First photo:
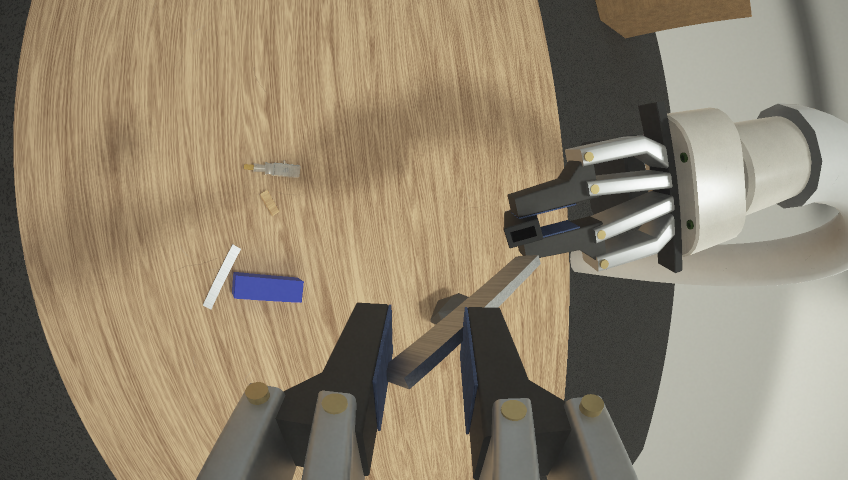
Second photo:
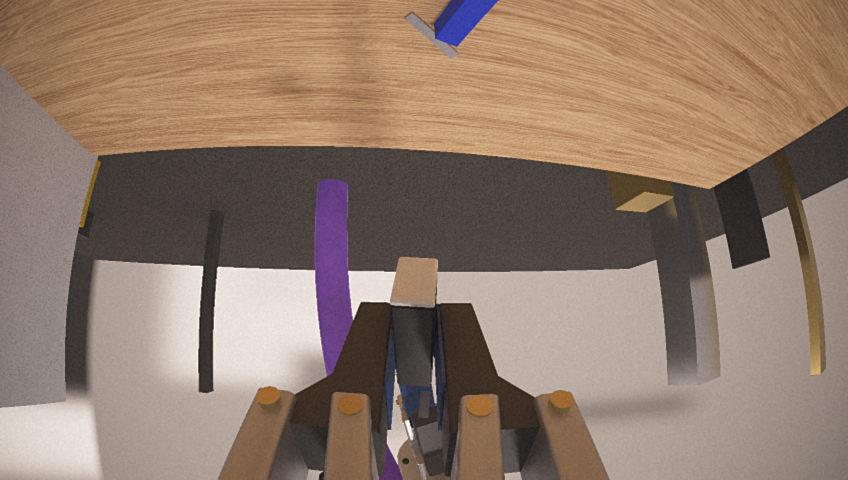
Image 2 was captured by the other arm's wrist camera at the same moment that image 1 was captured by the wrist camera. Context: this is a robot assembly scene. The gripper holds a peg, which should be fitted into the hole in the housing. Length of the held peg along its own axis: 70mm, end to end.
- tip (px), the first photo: [528, 260]
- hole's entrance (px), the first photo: [523, 234]
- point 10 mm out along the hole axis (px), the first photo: [524, 241]
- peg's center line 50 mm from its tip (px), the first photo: [444, 336]
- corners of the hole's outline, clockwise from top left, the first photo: [510, 232], [534, 225], [537, 235], [513, 242]
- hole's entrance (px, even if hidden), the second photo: [416, 364]
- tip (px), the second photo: [424, 404]
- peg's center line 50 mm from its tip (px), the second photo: [425, 401]
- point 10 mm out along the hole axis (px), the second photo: [417, 381]
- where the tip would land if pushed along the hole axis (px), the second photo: [424, 364]
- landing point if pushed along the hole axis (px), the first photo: [525, 239]
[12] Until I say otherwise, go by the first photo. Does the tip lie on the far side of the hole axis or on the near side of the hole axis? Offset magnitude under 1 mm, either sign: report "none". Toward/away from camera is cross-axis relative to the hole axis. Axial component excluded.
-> far side
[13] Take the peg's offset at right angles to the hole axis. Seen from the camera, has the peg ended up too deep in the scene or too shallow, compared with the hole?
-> Too deep
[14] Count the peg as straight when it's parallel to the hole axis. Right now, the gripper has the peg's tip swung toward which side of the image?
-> Right
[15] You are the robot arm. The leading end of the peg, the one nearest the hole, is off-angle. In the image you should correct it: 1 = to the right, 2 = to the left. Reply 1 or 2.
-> 2
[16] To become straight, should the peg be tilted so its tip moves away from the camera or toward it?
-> It should be tilted so its tip moves away from the camera.
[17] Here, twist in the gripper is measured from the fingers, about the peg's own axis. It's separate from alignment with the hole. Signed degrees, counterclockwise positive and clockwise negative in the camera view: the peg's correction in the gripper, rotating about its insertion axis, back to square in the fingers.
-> -27.3°
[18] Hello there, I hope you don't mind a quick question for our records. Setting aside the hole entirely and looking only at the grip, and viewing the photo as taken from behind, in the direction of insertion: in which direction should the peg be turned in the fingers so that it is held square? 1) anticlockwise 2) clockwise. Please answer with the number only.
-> 2
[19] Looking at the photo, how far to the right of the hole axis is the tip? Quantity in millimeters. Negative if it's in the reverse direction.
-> 0
